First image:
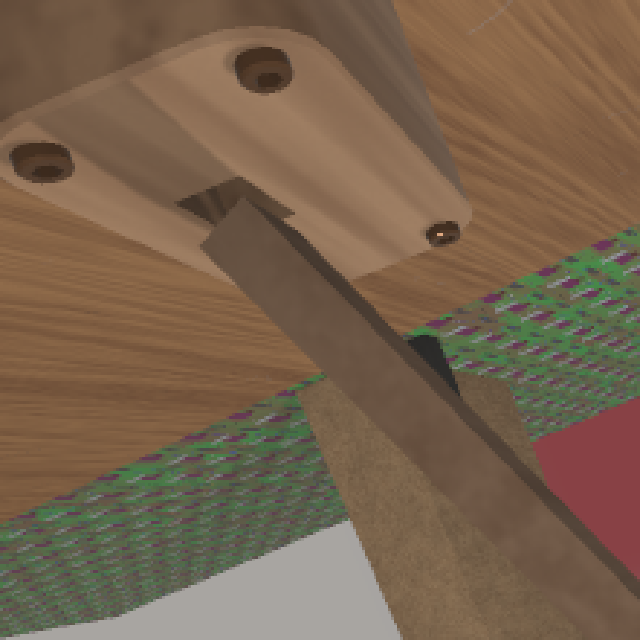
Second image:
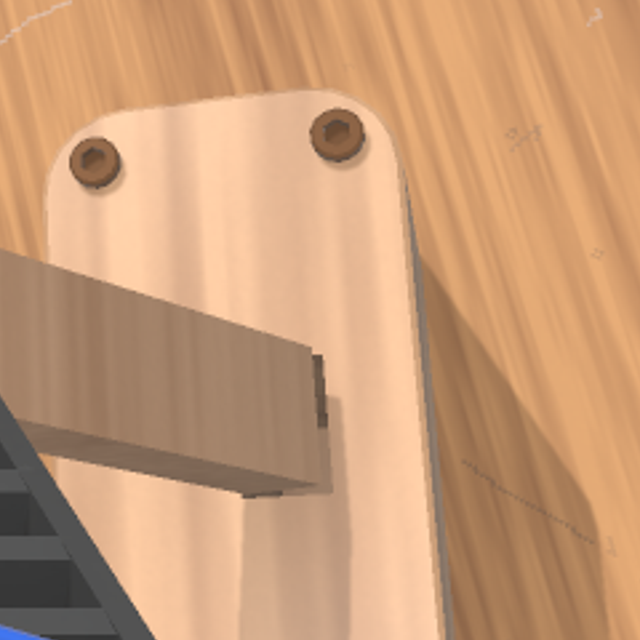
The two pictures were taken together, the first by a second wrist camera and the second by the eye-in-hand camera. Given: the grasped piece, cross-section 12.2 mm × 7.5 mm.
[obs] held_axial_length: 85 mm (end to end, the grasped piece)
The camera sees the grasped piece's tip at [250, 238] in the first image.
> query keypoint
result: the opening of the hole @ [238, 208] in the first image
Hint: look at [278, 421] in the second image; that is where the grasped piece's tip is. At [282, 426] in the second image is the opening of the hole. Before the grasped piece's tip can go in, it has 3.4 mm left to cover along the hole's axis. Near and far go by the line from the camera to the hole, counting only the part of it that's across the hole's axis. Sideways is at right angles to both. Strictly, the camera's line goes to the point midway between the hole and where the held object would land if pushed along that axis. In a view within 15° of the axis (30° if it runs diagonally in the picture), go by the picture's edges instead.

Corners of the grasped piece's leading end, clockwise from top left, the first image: [243, 195], [297, 230], [257, 276], [198, 247]
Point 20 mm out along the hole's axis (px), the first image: [311, 380]
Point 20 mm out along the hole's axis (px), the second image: [255, 382]
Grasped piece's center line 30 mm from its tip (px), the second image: [76, 369]
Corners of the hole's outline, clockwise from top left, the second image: [233, 360], [322, 354], [333, 493], [241, 498]
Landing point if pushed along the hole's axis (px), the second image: [282, 428]
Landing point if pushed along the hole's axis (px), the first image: [237, 208]

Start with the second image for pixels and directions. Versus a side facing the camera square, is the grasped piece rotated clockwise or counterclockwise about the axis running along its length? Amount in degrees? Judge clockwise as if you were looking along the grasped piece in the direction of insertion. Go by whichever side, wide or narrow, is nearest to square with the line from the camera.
Counterclockwise, 20°

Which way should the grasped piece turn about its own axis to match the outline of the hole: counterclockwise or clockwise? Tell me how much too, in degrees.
0°

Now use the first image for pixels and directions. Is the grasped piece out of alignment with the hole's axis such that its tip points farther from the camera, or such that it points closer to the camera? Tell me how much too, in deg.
Farther, 9°

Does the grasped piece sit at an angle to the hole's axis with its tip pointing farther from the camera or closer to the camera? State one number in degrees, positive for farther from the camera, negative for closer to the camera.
9
